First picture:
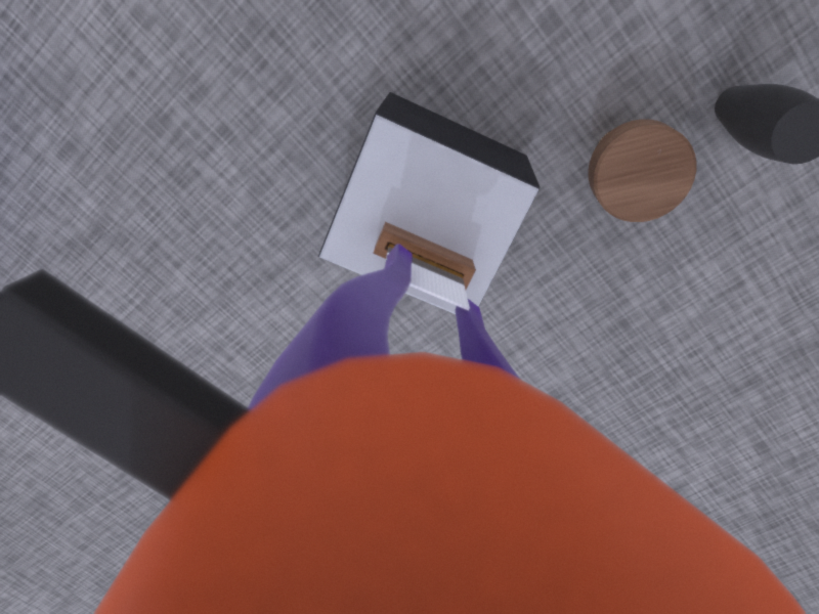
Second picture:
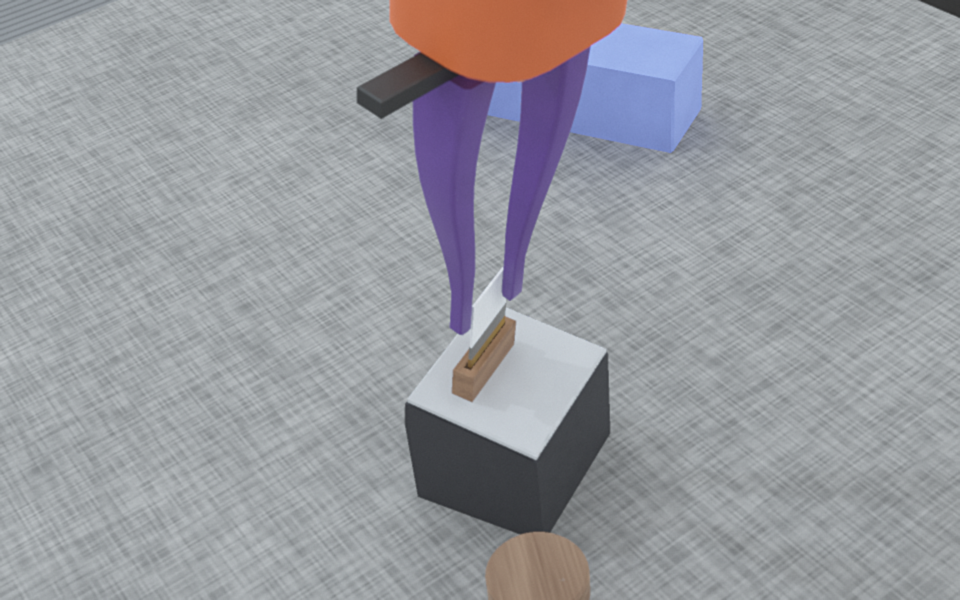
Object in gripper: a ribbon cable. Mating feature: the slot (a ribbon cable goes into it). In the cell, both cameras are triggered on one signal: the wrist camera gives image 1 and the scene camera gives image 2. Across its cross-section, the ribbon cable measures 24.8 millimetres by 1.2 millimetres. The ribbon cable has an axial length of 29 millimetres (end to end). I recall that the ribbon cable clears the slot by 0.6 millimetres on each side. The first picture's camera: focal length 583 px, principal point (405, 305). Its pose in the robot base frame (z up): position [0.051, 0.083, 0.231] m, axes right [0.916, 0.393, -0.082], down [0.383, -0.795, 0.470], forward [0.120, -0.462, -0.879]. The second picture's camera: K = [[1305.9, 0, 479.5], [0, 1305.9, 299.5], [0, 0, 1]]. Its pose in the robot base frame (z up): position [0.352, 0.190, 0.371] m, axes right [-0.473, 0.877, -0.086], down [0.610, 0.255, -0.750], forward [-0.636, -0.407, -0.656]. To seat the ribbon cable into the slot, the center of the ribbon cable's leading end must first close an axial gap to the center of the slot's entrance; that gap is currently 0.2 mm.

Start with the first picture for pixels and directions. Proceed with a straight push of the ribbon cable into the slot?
Yes. It's lined up and straight, so push it straight in.
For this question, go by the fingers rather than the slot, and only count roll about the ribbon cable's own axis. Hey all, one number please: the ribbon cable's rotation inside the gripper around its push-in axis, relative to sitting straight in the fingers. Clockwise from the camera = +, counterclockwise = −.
-15°
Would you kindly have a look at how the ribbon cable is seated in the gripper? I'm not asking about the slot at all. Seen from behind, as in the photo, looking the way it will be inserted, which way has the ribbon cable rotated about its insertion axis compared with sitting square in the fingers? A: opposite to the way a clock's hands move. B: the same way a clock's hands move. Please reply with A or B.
A
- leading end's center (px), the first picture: (425, 260)
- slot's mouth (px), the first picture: (424, 262)
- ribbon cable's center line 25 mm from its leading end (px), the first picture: (426, 286)
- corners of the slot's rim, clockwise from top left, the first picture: (387, 242), (464, 275), (460, 281), (384, 249)
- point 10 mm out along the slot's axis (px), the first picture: (424, 271)
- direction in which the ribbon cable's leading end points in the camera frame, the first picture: [0.02, -0.35, 0.94]
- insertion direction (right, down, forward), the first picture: [0.02, -0.34, 0.94]
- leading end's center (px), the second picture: (486, 344)
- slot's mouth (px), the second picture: (485, 344)
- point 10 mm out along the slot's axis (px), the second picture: (486, 324)
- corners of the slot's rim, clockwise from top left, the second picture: (499, 319), (505, 321), (470, 369), (464, 366)
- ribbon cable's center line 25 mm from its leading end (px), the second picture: (490, 293)
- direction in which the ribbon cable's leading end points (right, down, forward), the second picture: [-0.05, 0.70, 0.71]
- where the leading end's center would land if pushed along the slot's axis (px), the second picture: (486, 344)
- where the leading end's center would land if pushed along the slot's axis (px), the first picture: (425, 260)
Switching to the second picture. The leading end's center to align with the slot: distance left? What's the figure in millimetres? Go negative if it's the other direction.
0
